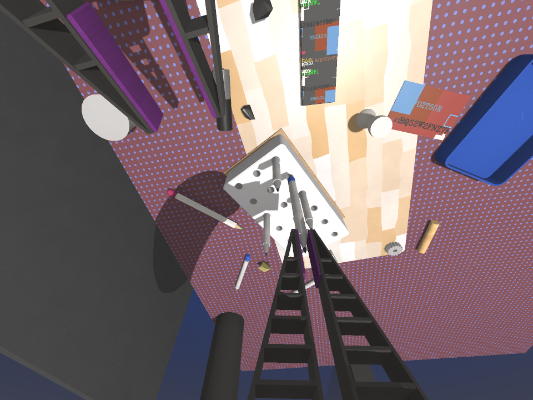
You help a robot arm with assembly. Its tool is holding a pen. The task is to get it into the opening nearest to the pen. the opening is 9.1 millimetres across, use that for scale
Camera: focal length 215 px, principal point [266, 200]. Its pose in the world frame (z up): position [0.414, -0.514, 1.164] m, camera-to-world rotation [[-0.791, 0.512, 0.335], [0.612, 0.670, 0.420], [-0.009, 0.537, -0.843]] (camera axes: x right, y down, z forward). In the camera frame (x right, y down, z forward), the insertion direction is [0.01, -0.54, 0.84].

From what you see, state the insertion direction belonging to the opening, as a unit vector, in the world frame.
[0.00, 0.00, -1.00]
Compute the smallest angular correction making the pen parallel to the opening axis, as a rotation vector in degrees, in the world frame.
[0, 0, 0]
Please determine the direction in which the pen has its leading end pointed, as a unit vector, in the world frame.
[0.00, 0.00, -1.00]
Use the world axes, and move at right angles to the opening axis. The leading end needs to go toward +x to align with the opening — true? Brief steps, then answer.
Move to the right ≈ -1.4 mm, along [-0.91, 0.42, 0.00]
Move away from the viewer ≈ 6.0 mm, along [0.42, 0.91, 0.00]
x: -1.4 × -0.91 + 6.0 × 0.42 = 3.8 mm
So: Yes
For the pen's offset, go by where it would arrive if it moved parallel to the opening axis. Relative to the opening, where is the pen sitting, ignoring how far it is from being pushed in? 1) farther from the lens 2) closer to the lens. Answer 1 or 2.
2
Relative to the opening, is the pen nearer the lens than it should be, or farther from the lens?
Nearer
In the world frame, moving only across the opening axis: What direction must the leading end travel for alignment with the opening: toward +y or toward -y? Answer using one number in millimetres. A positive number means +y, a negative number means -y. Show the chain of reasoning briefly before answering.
Move to the right ≈ -1.4 mm, along [-0.91, 0.42, 0.00]
Move away from the viewer ≈ 6.0 mm, along [0.42, 0.91, 0.00]
y: -1.4 × 0.42 + 6.0 × 0.91 = 4.9 mm
So: 4.9
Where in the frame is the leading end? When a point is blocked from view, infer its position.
[291, 179]
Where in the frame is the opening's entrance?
[289, 177]
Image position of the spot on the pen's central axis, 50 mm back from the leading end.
[295, 202]
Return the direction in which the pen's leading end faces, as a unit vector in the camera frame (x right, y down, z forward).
[0.01, -0.54, 0.84]
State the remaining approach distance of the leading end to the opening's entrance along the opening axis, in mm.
Can't tell exactly at this size: probably 3 to 31 mm. A closer look would settle it.
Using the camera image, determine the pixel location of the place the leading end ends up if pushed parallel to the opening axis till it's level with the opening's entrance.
[290, 173]
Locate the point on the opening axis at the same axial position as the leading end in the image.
[290, 183]
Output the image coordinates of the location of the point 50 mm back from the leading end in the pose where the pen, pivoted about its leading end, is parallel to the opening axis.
[295, 202]
